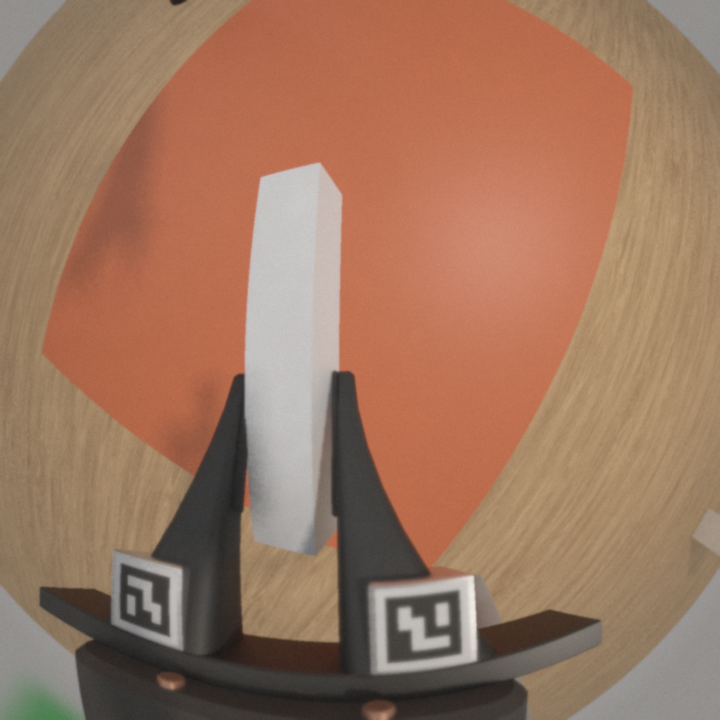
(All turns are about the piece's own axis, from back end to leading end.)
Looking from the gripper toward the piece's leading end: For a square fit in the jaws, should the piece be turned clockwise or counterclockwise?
clockwise
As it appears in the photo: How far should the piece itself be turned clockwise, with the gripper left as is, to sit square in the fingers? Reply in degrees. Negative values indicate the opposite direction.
16
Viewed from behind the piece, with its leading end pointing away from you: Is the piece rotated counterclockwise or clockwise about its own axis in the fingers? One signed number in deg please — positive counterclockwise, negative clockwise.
16
